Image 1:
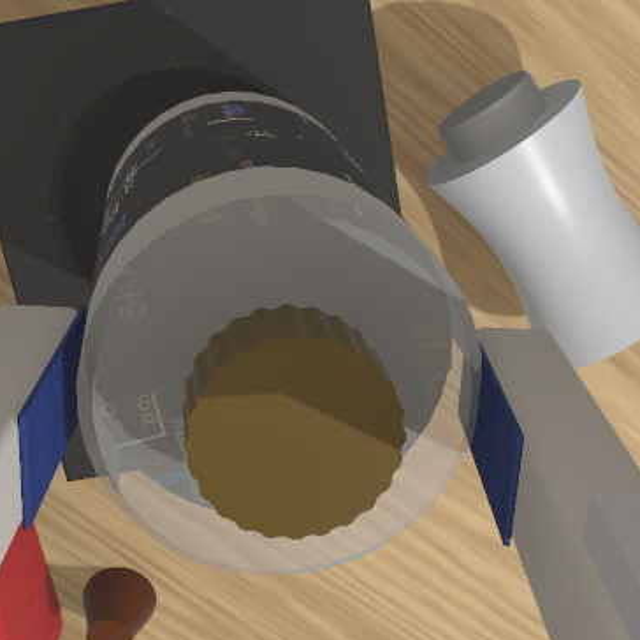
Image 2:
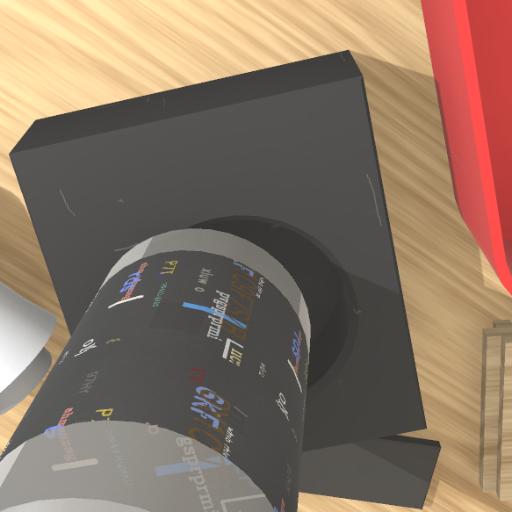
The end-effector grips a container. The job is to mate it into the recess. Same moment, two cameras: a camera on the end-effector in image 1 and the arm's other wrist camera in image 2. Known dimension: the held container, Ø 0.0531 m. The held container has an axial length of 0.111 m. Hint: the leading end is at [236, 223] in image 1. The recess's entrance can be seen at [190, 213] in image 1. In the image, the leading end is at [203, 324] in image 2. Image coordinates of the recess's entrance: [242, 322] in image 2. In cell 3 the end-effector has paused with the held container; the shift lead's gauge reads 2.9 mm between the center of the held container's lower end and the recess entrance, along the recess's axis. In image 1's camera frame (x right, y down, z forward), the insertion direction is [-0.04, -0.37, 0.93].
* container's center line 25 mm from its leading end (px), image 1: [245, 254]
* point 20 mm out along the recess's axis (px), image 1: [182, 234]
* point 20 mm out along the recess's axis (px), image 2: [242, 365]
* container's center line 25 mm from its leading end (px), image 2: [186, 379]
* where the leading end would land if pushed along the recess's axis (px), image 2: [203, 319]
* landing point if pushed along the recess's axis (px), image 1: [237, 220]

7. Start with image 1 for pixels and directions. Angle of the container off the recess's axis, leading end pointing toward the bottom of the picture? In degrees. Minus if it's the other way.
-1.3

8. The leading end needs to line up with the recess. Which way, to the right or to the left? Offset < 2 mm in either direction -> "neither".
left

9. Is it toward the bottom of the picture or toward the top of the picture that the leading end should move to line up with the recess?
up

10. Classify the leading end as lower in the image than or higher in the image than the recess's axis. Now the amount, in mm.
1.5 mm lower

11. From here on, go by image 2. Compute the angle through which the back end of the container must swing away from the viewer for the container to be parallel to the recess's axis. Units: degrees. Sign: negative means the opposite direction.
0.7

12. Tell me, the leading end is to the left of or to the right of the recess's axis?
left
